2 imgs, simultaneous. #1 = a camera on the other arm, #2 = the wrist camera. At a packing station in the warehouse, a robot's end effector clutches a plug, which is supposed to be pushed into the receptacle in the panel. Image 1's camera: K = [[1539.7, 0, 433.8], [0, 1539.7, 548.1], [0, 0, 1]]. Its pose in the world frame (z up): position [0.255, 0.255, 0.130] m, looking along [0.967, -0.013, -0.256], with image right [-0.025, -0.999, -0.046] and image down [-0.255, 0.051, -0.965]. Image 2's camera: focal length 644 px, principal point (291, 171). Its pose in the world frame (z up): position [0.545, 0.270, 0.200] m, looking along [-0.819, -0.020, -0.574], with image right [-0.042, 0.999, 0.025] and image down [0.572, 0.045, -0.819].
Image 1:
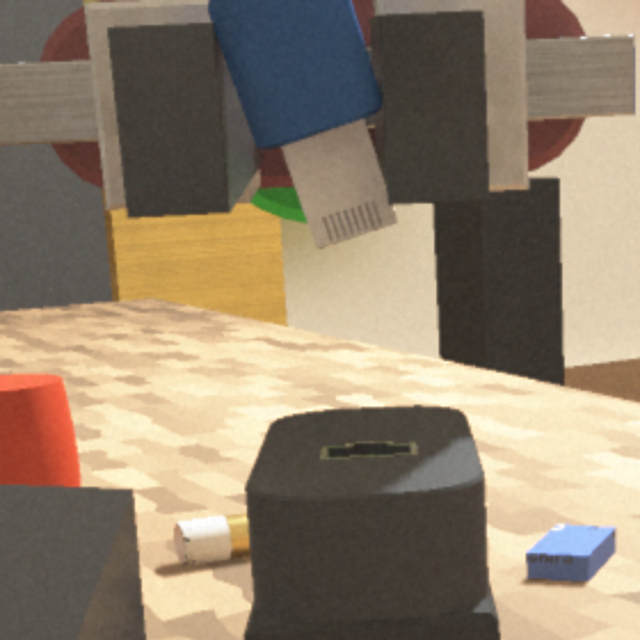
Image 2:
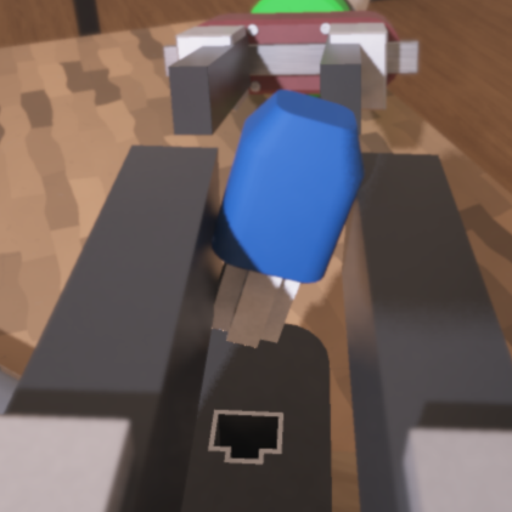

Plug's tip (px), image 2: (243, 322)
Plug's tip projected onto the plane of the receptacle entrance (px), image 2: (246, 431)
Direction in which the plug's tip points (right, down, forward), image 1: [0.30, 0.87, 0.40]

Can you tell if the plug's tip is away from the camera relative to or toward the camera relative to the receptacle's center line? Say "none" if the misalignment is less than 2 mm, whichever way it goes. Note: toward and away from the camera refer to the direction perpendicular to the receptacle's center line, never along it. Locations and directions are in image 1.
none
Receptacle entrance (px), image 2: (246, 431)
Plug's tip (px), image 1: (356, 231)

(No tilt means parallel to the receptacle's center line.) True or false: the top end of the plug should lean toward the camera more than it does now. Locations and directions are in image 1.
False

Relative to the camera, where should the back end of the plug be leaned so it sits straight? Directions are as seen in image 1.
Away from the camera
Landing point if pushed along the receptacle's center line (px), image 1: (369, 451)
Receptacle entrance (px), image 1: (368, 451)
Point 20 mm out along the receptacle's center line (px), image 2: (245, 364)
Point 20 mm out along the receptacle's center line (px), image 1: (360, 310)
